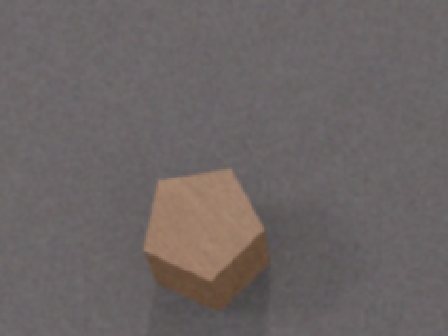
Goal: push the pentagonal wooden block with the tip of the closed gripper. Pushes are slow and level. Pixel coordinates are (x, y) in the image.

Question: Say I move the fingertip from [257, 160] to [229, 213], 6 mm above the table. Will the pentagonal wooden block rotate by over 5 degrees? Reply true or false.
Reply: false
